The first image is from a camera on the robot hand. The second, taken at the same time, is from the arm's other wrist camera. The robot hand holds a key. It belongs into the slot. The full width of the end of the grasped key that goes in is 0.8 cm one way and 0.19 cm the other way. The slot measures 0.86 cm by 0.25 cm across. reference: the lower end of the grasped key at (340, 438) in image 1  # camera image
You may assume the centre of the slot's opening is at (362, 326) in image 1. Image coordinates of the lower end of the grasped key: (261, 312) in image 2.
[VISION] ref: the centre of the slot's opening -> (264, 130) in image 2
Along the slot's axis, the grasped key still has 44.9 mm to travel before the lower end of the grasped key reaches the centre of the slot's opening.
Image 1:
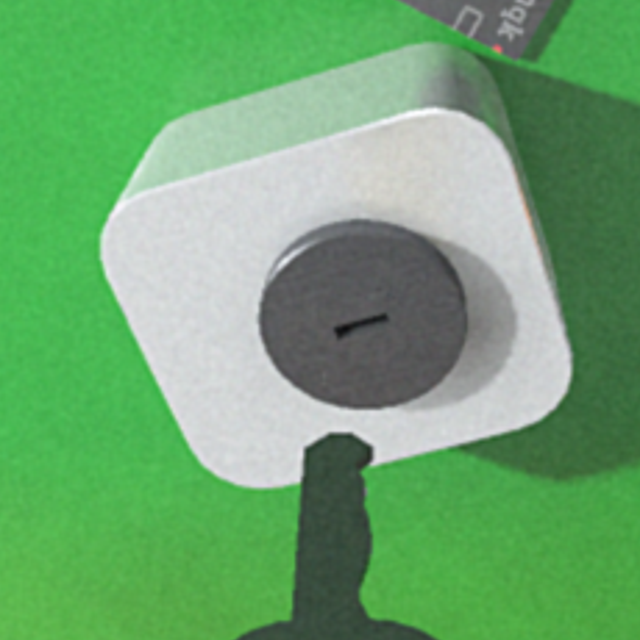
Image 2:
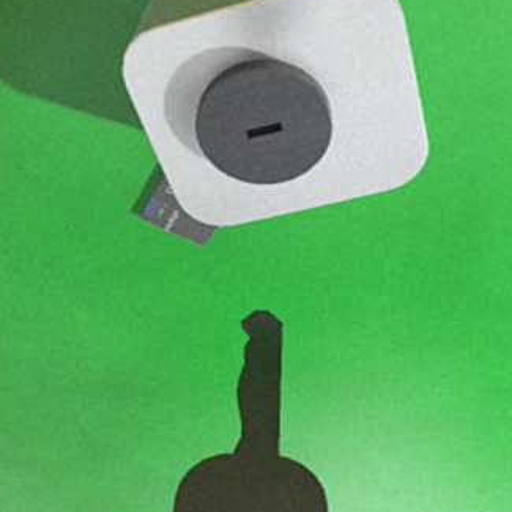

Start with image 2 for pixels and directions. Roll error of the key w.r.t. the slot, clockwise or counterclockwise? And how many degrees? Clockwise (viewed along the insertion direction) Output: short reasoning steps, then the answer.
Across its tip, its midline runs from (255, 312) to (268, 313)
Matched to the slot, that would run from (255, 313) to (268, 311)
So it's rolled about 17° clockwise
So: Clockwise, 17°
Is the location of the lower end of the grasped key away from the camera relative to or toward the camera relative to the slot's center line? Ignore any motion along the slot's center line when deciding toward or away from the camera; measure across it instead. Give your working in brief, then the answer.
Image 2: tip at (261, 312), slot at (264, 130)
Image 1: tip at (340, 438), slot at (362, 326)
Let g be the gap along the axis, d the offset away from image 2's camera, and s the offset to the right in image 2
s ≈ 0.0 mm
In image 2 it looks 33.8 mm out along the axis: 0.53 g + 0.85 d = 33.8
In image 1 it looks 13.0 mm out along the axis: 0.51 g - 0.85 d + 0.09 s = 13.0
Solving: g = 45.0 mm, d = 11.7 mm
So: Away
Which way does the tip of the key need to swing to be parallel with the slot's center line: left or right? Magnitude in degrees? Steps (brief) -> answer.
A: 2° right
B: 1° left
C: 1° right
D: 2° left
Tip at (261, 312)
30 mm back along its center line: (253, 453)
If it were straight, that would be at (262, 452)
The difference has a component of 8.7 px left
At about 6.46 px/mm, that's 8.7 / 6.46 = 1.3 mm
Its back end leans asin(1.3 / 30) = 2° that way, so its tip points right
So: D
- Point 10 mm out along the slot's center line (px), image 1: (358, 361)
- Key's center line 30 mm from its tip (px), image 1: (335, 623)
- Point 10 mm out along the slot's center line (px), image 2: (263, 155)
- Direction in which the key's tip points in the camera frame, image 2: [-0.02, -0.54, 0.84]
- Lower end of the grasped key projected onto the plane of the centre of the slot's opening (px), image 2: (263, 172)
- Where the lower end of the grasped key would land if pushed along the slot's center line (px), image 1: (359, 258)
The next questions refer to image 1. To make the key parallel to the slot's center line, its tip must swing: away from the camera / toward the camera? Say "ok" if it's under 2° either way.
ok
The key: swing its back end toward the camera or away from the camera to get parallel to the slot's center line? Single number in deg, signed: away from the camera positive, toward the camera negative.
1
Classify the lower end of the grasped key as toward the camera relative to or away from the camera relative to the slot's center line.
Toward
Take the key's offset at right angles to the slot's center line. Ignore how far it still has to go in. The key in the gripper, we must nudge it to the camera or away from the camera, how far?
Away from the camera, 11.7 mm.
